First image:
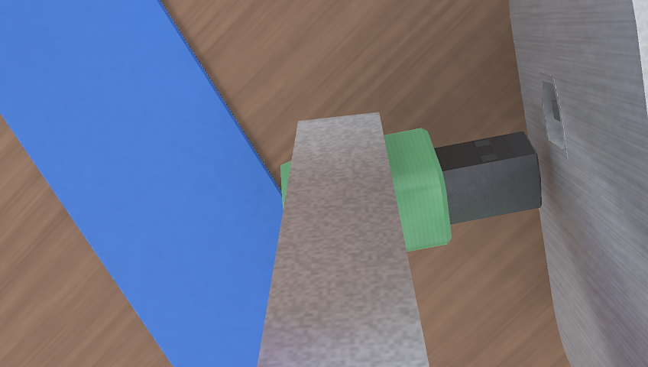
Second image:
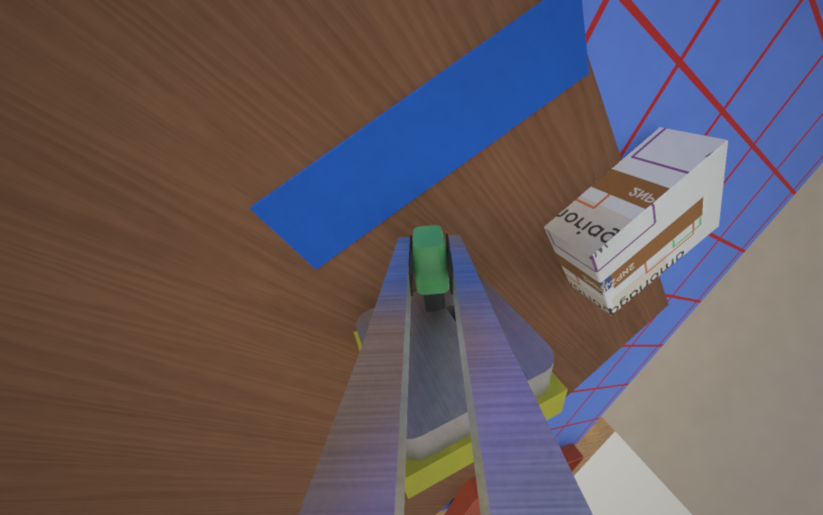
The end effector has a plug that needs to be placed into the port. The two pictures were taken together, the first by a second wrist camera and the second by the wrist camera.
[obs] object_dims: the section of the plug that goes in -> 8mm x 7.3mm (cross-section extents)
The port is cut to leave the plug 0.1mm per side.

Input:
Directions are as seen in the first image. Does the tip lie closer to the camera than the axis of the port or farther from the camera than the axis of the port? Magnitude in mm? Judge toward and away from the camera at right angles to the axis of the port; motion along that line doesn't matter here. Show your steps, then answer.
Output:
The first image: tip at [532, 166], port at [552, 113]
The second image: tip at [435, 303], port at [459, 310]
Let g be the gap along the axis, d the offset away from the first image's camera, and s the offset downward in the first image
s ≈ 5.9 mm
In the first image it looks 3.5 mm out along the axis: 0.98 g + 0.2 d - 0.01 s = 3.5
In the second image it looks -8.8 mm across the axis (right is positive): -0.58 d - 0.81 s = -8.8
Solving: g = 2.2 mm, d = 6.9 mm
Final answer: farther, 6.9 mm
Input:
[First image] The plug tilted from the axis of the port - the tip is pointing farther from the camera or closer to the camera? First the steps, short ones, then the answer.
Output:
Tip at [532, 166]
10 mm back along its center line: [454, 181]
If it were straight, that would be at [453, 180]
The difference has a component of 0.3 px closer to the camera
At about 0.63 px/mm, that's 0.3 / 0.63 = 0.5 mm
Its back end leans asin(0.5 / 10) = 3° that way, so its tip points farther from the camera
Final answer: farther
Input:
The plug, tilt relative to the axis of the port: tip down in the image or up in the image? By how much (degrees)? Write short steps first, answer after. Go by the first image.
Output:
Tip at [532, 166]
10 mm back along its center line: [454, 181]
If it were straight, that would be at [453, 180]
The difference has a component of 0.5 px down in the image
At about 7.86 px/mm, that's 0.5 / 7.86 = 0.1 mm
Its back end leans asin(0.1 / 10) = 1° that way, so its tip points up in the image
Final answer: up, 1°
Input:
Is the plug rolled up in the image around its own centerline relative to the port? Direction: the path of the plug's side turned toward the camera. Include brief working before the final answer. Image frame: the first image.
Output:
Across its tip, its midline runs from [531, 141] to [533, 189]
Matched to the port, that would run from [528, 138] to [536, 193]
So it's rolled about 23° down in the image
Final answer: no
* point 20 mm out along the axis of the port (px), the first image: [384, 145]
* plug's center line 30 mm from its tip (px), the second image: [427, 239]
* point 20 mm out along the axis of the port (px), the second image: [456, 269]
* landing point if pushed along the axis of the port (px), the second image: [435, 307]
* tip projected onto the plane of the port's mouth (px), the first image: [549, 163]
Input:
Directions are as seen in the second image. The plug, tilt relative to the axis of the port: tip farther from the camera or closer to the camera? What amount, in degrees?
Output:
farther, 2°
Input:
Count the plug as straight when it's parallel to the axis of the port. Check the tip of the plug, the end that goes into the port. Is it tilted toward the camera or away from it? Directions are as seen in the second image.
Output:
Away from it
